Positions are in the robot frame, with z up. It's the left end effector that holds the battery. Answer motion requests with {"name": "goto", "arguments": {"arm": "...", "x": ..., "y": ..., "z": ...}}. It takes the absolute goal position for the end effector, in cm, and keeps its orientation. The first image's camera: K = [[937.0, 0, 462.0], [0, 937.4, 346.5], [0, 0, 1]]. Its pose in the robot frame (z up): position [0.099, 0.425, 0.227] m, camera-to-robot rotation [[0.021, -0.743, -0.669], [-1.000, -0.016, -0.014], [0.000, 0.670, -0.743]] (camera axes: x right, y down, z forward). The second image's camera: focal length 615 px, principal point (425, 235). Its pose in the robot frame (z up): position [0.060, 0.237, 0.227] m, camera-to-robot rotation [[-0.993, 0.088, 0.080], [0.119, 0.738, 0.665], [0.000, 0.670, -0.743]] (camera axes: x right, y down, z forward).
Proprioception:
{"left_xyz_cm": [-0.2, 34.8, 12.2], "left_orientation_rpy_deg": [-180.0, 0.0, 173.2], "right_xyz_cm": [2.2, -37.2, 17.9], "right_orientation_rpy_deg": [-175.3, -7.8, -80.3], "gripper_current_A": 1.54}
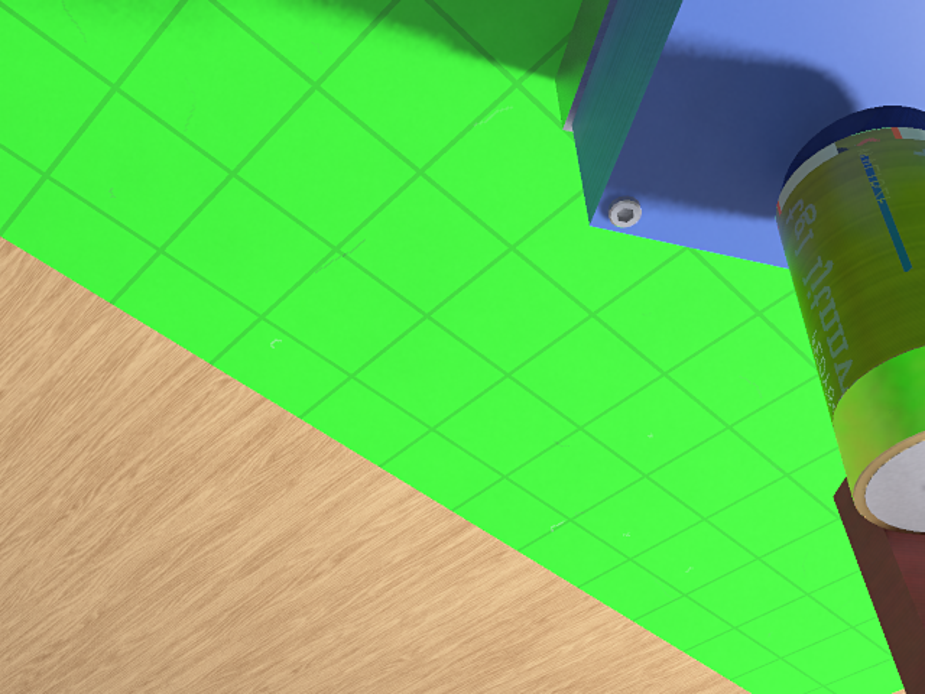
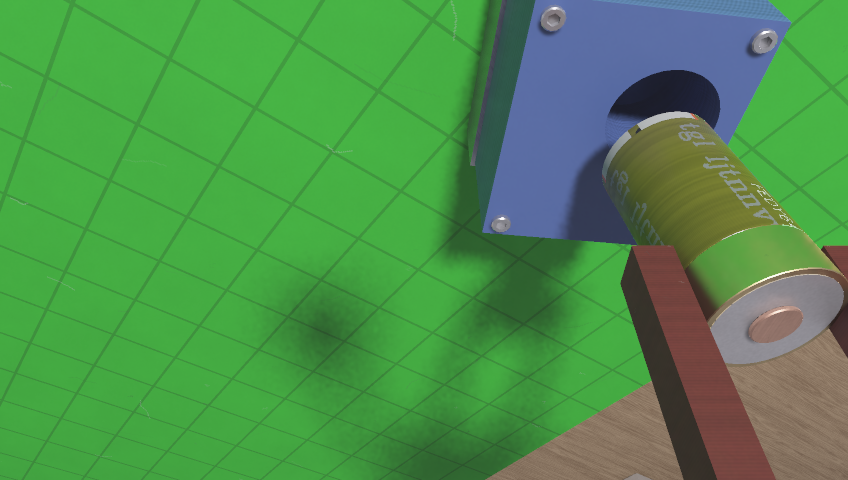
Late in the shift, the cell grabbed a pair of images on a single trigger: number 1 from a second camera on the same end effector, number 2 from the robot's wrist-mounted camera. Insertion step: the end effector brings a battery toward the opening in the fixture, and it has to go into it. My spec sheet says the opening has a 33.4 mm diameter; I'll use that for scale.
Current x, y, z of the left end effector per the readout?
[-0.2, 34.8, 12.2]
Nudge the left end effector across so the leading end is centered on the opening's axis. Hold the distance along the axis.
{"name": "goto", "arguments": {"arm": "left", "x": -0.6, "y": 34.3, "z": 12.2}}
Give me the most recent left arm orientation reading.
[-180.0, 0.0, 173.2]
